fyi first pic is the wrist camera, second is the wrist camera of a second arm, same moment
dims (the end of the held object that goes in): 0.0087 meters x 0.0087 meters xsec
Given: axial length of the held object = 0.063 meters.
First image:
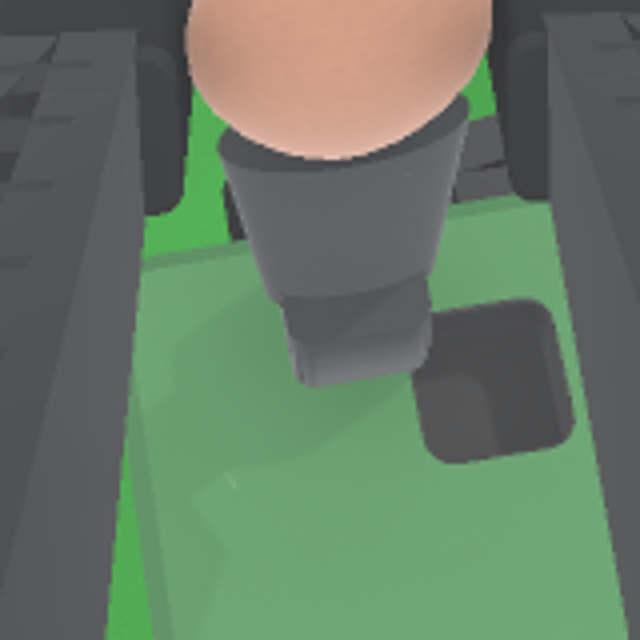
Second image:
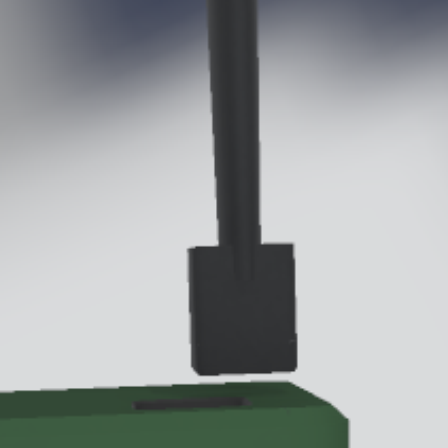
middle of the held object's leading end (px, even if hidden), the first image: (351, 313)
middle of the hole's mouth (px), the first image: (489, 379)
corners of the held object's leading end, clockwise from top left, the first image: (276, 261), (403, 239), (428, 366), (298, 388)
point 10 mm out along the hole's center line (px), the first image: (494, 339)
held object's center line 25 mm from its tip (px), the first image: (346, 193)
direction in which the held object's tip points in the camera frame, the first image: [0.06, 0.46, 0.89]
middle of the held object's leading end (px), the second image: (243, 371)
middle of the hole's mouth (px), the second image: (190, 403)
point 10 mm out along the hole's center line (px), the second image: (186, 281)
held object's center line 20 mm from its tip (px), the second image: (236, 140)
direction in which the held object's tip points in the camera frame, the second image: [0.04, 1.00, 0.09]
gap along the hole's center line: 2 mm
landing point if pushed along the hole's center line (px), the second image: (244, 393)
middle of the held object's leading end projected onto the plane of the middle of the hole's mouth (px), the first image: (351, 321)

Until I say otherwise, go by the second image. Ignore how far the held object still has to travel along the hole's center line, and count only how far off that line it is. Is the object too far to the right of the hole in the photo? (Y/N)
Y

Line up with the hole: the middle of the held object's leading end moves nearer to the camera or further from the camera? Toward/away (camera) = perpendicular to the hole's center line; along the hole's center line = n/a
nearer

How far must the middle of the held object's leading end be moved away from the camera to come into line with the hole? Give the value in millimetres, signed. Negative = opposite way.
-8

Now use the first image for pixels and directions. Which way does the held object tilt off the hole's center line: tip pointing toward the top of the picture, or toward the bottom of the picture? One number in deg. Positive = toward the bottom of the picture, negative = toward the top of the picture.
0
